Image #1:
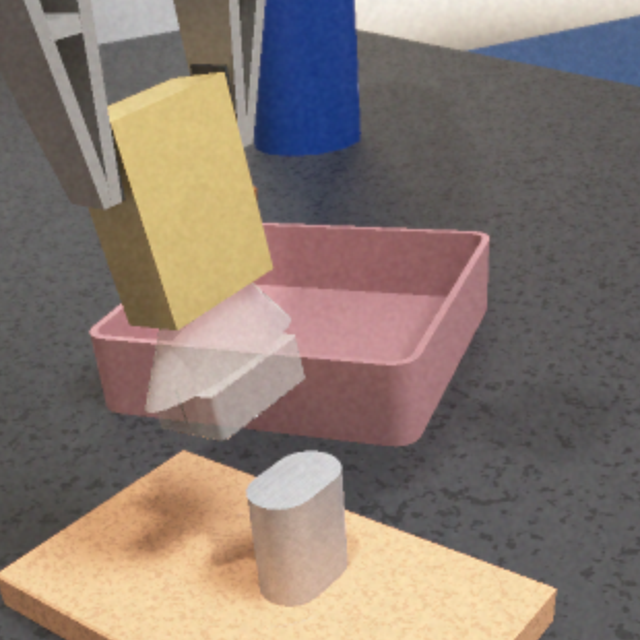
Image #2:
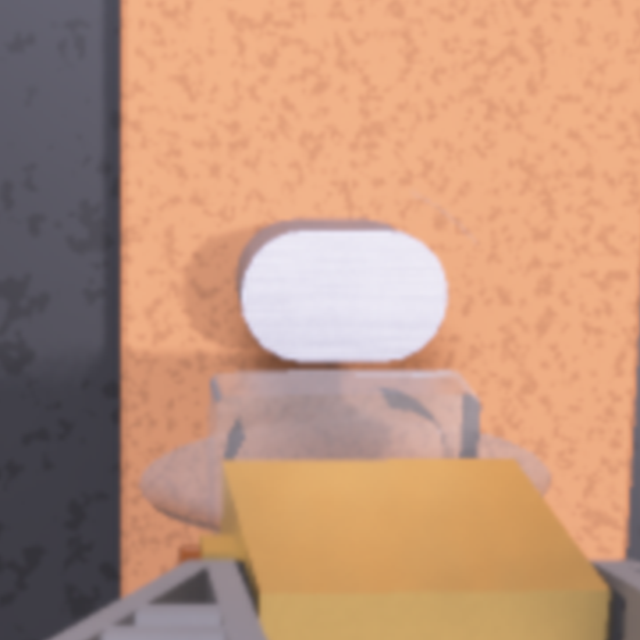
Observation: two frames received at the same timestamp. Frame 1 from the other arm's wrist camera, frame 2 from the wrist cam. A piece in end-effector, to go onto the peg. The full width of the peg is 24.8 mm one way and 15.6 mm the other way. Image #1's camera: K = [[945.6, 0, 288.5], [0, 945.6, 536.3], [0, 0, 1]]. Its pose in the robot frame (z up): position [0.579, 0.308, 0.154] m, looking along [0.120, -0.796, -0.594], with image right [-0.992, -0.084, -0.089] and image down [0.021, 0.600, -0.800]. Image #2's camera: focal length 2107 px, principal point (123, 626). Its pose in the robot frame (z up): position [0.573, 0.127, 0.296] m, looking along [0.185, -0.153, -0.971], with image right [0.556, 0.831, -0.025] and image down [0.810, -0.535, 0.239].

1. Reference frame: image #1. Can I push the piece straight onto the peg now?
Not yet. Swing the piece's rear end 8 degrees right and 3 degrees toward the camera, pivoting on its leading end. Shift the piece 11.2 mm right and 13.2 mm toward the camera. Then push it straight on.
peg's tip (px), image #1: (294, 479)
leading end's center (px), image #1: (234, 403)
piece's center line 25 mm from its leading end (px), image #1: (203, 299)
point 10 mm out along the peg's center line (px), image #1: (290, 440)
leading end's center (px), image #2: (333, 455)
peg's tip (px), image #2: (344, 296)
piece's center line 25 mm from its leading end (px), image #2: (364, 524)
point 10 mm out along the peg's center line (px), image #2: (350, 303)
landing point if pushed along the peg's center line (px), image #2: (325, 437)
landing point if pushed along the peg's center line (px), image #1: (241, 454)
